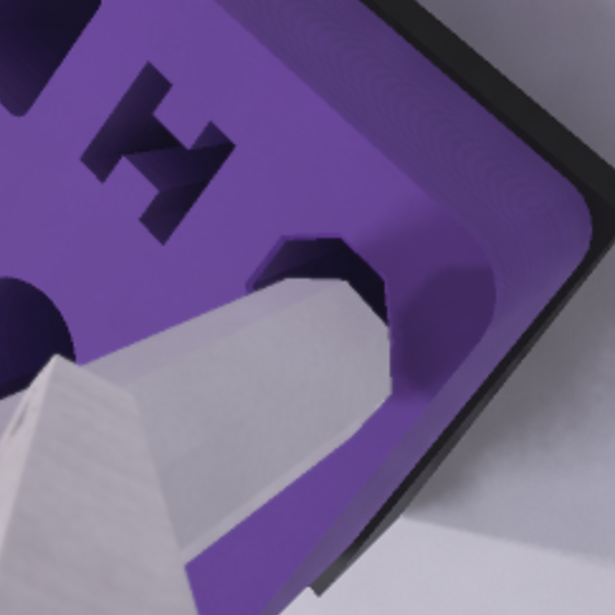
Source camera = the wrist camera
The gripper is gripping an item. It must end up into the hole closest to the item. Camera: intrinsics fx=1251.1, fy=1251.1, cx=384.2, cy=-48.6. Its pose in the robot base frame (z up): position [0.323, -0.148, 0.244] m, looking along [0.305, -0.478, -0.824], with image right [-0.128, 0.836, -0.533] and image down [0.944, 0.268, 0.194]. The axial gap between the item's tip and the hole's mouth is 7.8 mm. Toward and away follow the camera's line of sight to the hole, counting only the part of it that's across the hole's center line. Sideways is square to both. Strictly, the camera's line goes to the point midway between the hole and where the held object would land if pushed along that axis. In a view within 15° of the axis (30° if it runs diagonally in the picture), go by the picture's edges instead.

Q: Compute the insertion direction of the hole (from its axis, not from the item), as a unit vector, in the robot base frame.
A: [0.29, -0.12, -0.95]
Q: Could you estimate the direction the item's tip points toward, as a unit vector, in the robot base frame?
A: [0.28, -0.12, -0.95]
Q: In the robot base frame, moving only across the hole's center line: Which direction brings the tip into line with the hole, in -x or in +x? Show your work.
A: Move down in the image ≈ -4.6 mm, along [0.67, 0.73, 0.11]
Move away from the camera ≈ 2.1 mm, along [0.68, -0.67, 0.29]
x: -4.6 × 0.67 + 2.1 × 0.68 = -1.7 mm
Answer: -x
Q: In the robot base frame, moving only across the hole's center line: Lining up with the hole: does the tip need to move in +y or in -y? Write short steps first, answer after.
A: Move down in the image ≈ -4.6 mm, along [0.67, 0.73, 0.11]
Move away from the camera ≈ 2.1 mm, along [0.68, -0.67, 0.29]
y: -4.6 × 0.73 + 2.1 × -0.67 = -4.8 mm
Answer: -y
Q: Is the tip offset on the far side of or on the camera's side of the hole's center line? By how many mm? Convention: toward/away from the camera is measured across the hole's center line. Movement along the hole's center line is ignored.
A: camera's side, 2.1 mm
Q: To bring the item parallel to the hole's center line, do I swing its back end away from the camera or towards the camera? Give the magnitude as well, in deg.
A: 0°
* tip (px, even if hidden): x=321, y=355
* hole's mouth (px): x=317, y=313
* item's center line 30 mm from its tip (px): x=192, y=430
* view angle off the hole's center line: 28°
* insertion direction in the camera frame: [0.37, 0.06, 0.93]
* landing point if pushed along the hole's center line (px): x=347, y=340
